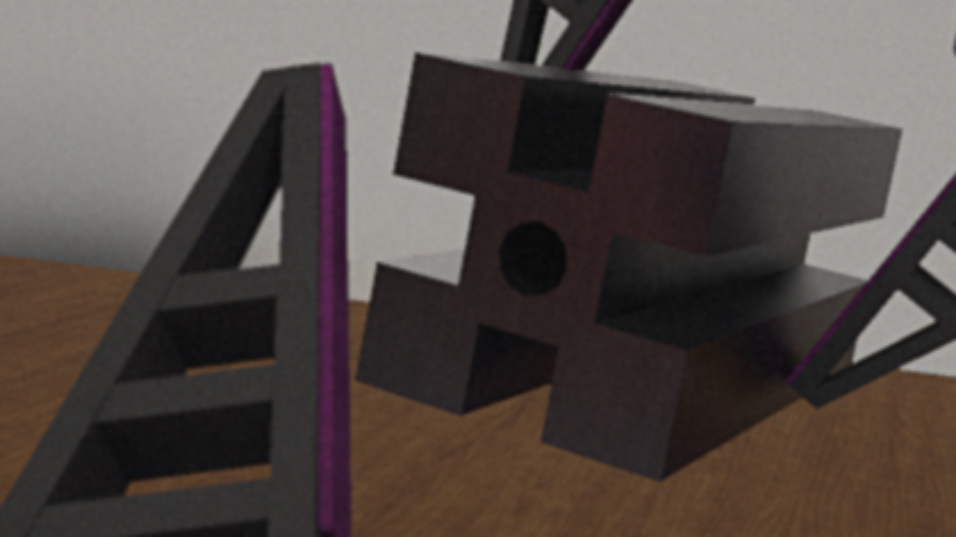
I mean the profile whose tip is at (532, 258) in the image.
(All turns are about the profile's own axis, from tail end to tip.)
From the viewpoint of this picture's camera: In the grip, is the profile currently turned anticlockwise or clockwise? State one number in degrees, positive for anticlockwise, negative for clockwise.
27

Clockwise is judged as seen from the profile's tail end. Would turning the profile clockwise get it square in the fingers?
no

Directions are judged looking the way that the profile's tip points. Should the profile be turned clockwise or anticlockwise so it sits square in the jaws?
anticlockwise

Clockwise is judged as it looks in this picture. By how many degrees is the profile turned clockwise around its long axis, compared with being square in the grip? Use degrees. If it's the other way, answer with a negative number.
-27
